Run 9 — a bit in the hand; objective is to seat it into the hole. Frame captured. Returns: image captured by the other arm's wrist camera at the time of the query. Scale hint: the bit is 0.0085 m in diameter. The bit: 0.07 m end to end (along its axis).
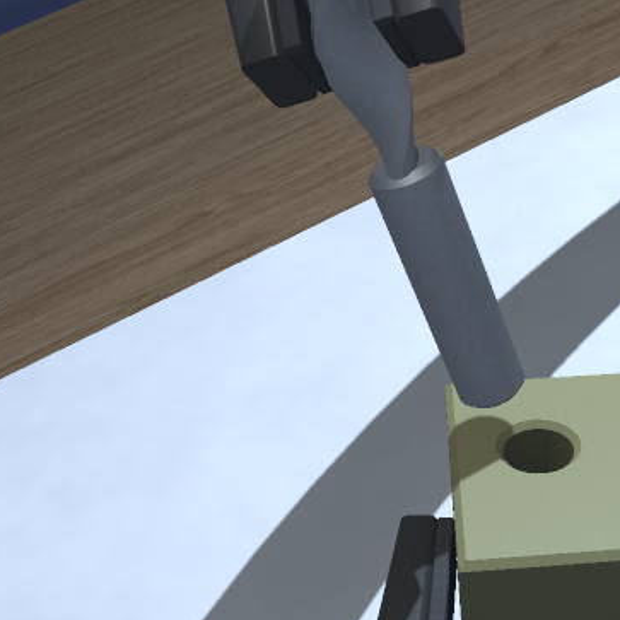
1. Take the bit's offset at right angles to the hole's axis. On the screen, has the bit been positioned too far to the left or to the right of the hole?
It has been positioned too far to the left.
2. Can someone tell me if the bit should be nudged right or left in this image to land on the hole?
It should be nudged right.
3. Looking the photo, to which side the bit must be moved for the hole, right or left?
Right
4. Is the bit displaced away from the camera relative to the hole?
Yes
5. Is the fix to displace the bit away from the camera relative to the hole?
No
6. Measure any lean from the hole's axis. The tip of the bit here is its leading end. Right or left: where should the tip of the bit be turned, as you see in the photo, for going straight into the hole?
left
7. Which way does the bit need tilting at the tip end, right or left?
Left
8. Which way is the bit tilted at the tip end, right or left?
Right
